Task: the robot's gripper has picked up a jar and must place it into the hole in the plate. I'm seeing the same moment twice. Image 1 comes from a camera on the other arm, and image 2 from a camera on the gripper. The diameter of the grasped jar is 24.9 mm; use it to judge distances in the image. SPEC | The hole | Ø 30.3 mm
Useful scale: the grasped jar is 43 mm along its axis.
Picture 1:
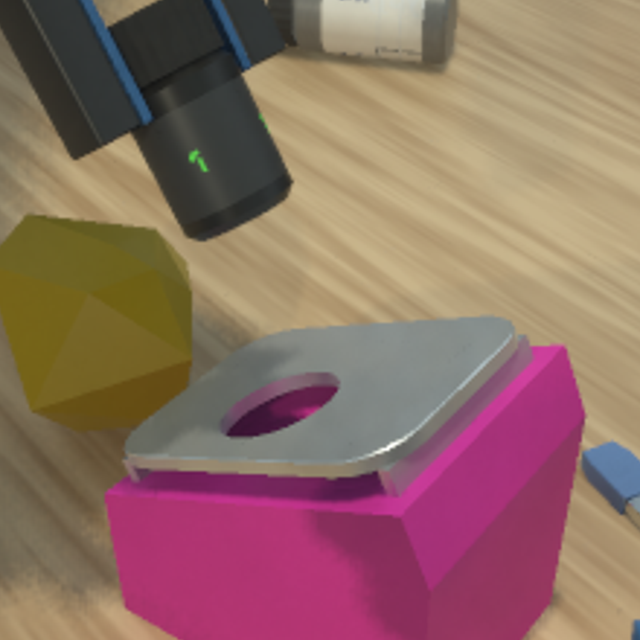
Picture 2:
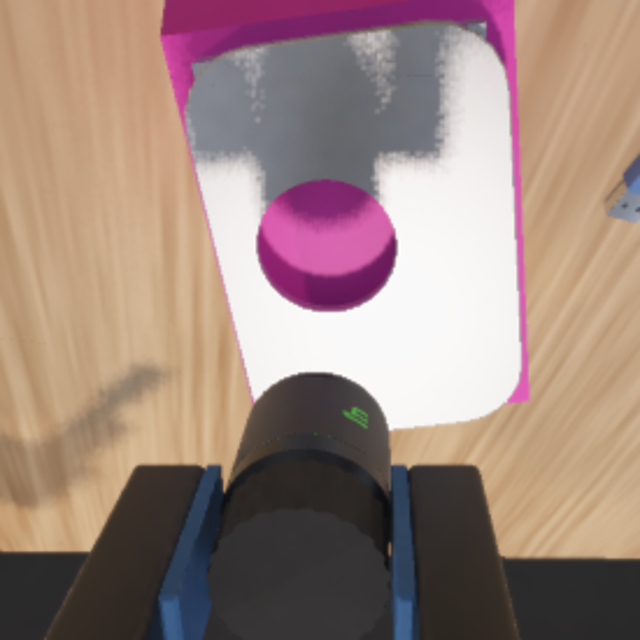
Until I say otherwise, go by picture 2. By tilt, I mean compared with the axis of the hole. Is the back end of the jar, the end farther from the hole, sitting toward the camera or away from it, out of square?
Toward the camera

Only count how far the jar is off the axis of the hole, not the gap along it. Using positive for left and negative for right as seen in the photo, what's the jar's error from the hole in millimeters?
-2 mm

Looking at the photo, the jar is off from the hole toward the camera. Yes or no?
No
